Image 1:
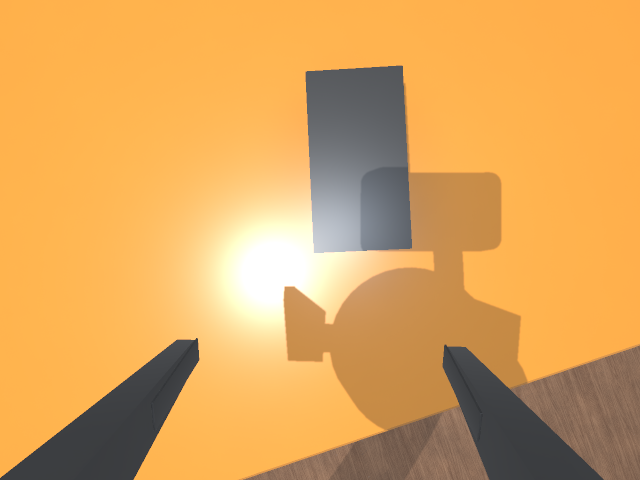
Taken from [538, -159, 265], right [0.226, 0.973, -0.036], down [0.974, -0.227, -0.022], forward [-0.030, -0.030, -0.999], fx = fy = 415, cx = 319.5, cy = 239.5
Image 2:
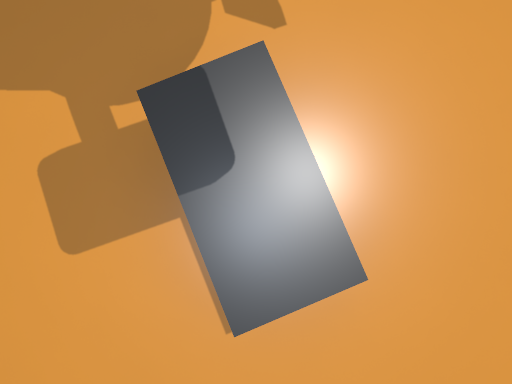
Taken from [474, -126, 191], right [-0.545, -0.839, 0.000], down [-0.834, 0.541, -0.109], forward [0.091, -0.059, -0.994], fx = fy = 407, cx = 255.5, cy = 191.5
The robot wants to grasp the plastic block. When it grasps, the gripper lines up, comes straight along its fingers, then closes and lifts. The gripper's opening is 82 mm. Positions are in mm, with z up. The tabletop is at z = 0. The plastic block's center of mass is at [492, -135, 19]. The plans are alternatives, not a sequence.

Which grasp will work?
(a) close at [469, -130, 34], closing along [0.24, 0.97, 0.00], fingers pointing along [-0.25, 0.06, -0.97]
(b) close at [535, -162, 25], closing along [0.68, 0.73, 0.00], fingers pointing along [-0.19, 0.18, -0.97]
(a)

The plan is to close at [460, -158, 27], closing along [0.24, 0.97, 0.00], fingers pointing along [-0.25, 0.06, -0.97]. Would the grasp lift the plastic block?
No.

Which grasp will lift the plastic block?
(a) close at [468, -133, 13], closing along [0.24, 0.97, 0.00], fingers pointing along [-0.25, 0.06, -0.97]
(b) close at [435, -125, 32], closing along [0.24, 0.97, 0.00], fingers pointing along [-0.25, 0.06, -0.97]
(a)

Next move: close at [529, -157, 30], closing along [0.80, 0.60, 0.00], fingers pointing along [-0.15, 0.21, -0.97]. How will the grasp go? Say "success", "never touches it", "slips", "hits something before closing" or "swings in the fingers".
slips

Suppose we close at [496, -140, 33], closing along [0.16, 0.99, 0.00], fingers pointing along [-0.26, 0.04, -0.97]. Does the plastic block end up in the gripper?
Yes.

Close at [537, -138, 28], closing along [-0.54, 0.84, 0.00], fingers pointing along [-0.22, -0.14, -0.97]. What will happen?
It slips out as the fingers close.

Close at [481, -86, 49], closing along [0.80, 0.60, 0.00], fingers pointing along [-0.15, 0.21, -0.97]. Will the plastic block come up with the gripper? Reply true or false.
false

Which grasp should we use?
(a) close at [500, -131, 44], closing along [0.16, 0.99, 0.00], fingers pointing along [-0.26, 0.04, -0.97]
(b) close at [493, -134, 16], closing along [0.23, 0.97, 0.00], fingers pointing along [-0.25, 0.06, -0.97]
(b)
